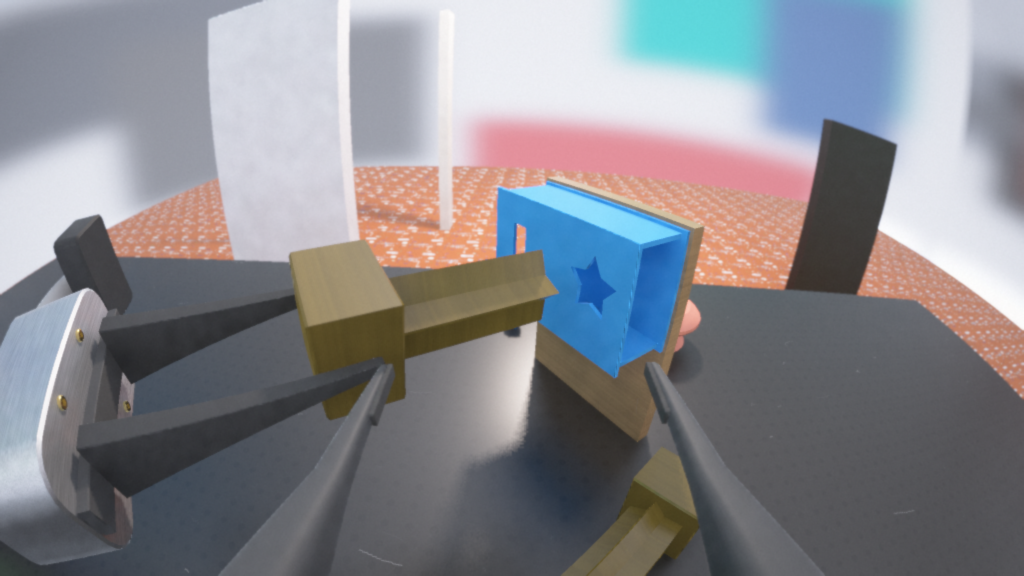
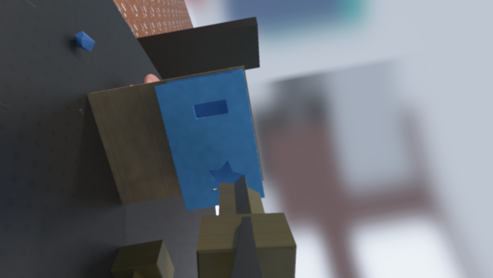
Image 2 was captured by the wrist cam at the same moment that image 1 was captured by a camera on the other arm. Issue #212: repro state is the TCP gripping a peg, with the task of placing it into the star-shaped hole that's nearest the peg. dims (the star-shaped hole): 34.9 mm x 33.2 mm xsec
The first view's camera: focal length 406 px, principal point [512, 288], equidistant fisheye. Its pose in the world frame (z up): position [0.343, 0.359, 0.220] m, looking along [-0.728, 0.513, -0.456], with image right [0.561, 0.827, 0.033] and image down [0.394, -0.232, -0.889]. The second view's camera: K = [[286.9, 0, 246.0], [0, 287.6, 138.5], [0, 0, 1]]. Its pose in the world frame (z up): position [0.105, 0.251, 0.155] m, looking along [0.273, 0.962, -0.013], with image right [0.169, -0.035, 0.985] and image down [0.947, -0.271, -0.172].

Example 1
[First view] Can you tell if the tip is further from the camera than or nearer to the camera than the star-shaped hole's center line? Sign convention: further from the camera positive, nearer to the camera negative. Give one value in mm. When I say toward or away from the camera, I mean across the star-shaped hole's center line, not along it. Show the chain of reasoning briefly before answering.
The first view: tip at [536, 282], star-shaped hole at [591, 287]
The second view: tip at [237, 193], star-shaped hole at [225, 178]
Let g be the gap along the axis, d the offset away from the first view's camera, and s the offset downward in the first view
s ≈ -10.4 mm
In the first view it looks 23.5 mm out along the axis: 0.75 g + 0.66 d + 0.02 s = 23.5
In the second view it looks 11.3 mm out along the axis: 0.4 g - 0.59 d + 0.7 s = 11.3
Solving: g = 37.2 mm, d = -6.3 mm
Answer: -6.3
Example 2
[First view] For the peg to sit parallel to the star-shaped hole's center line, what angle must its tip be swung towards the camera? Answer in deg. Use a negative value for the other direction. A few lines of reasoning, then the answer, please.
Tip at [536, 282]
50 mm back along its center line: [437, 305]
If it were straight, that would be at [438, 309]
The difference has a component of 0.6 px nearer to the camera
At about 0.84 px/mm, that's 0.6 / 0.84 = 0.7 mm
Its tail end leans asin(0.7 / 50) = 1° that way, so its tip points further from the camera
Answer: 1
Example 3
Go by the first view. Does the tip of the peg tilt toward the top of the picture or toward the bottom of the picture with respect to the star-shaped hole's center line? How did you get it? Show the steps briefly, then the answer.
Tip at [536, 282]
50 mm back along its center line: [437, 305]
If it were straight, that would be at [438, 309]
The difference has a component of 4.6 px toward the top of the picture
At about 2.46 px/mm, that's 4.6 / 2.46 = 1.9 mm
Its tail end leans asin(1.9 / 50) = 2° that way, so its tip points toward the bottom of the picture
Answer: Down
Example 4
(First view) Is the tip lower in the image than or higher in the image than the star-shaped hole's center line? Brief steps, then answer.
Tip at [536, 282], star-shaped hole at [591, 287]
Gap along the axis ≈ 37.3 mm
Pushed straight in, it lands at [593, 266]
Its miss has a component of 19.8 px toward the top of the picture
Scale that way ≈ 1.9 px/mm
Offset = 19.8 / 1.9 = 10.4 mm
Answer: Higher
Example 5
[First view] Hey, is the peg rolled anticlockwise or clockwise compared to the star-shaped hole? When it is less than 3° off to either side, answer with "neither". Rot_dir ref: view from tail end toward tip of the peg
Clockwise
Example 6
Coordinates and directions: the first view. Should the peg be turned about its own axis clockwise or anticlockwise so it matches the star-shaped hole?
Anticlockwise
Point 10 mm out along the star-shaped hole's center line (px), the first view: [577, 292]
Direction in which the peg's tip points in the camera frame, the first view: [0.83, -0.19, 0.52]
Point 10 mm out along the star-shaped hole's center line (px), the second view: [224, 182]
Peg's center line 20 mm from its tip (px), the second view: [239, 205]
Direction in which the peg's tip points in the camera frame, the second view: [-0.07, -0.25, 0.96]
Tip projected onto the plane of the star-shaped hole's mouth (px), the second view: [237, 175]
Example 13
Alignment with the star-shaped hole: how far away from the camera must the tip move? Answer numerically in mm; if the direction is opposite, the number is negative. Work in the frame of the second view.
3.3
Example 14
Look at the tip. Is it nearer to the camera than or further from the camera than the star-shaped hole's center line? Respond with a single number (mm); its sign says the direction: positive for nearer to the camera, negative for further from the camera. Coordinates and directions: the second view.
3.3
